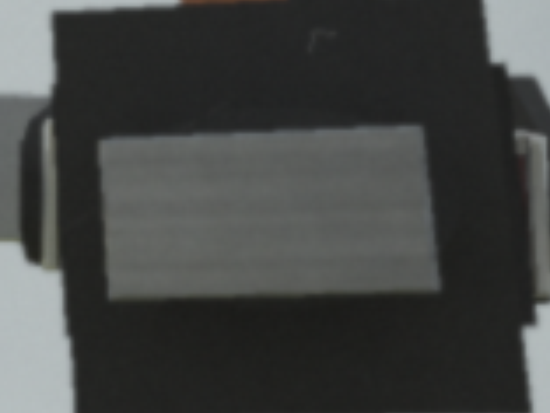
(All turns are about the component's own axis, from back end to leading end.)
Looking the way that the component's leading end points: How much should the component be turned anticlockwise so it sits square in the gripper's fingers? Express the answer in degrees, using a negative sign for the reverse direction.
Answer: 4
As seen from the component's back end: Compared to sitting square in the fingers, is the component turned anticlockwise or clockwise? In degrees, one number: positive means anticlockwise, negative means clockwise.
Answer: -4
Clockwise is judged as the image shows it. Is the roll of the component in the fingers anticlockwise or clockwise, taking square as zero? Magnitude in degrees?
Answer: Anticlockwise, 4°
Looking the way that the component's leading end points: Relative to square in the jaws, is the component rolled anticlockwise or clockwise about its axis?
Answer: Clockwise
